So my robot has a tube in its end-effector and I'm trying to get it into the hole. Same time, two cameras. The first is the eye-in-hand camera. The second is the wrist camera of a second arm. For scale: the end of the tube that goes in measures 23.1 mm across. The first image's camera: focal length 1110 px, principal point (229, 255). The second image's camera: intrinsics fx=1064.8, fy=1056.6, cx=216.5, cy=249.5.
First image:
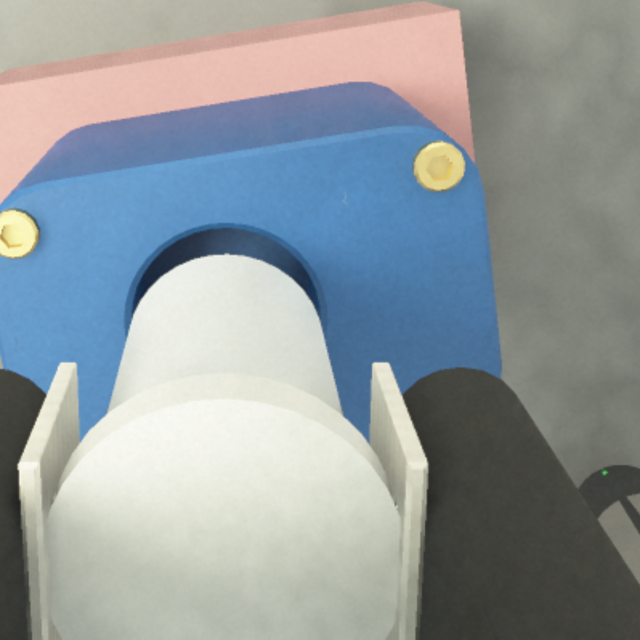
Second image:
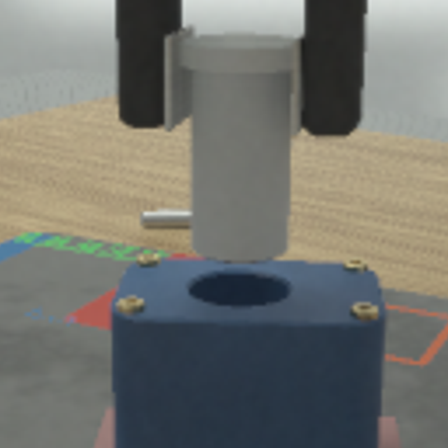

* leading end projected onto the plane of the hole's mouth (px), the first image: (225, 320)
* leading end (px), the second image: (239, 249)
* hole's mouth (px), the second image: (239, 287)
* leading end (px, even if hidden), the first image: (225, 346)
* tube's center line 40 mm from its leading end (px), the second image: (241, 82)
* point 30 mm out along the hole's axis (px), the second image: (240, 166)
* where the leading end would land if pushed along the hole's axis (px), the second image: (239, 287)
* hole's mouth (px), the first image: (225, 321)
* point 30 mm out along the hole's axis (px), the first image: (225, 417)
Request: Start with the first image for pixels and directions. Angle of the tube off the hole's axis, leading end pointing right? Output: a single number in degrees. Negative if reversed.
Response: 0
